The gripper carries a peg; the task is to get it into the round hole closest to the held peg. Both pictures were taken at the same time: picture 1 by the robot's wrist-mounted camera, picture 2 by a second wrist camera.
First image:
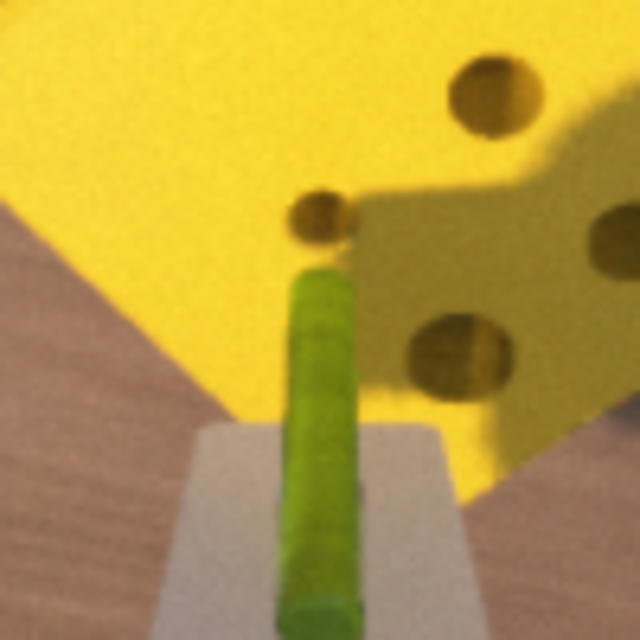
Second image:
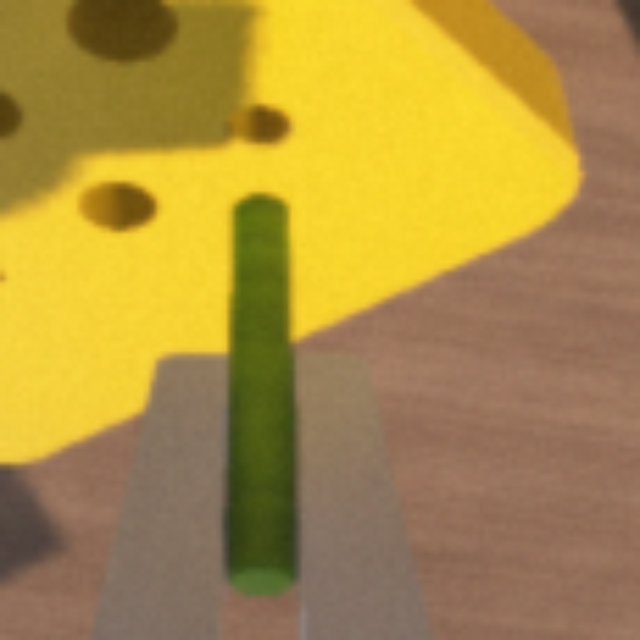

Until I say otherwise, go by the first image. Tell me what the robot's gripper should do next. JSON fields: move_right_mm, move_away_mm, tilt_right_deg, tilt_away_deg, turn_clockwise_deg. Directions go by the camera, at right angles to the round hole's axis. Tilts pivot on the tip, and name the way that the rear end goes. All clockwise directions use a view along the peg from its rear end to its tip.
{"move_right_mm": 0.1, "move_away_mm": 0.0, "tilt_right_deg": 0, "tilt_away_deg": 0, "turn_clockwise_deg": 0}
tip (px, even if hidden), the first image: x=321, y=289
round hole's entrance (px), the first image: x=322, y=222
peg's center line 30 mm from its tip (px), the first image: x=319, y=622
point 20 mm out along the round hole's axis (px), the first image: x=322, y=394
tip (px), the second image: x=260, y=208
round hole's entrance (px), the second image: x=259, y=128
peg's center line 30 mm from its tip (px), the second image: x=262, y=572
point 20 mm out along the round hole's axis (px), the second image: x=259, y=327
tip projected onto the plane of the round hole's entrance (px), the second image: x=260, y=128
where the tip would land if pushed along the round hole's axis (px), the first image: x=321, y=221
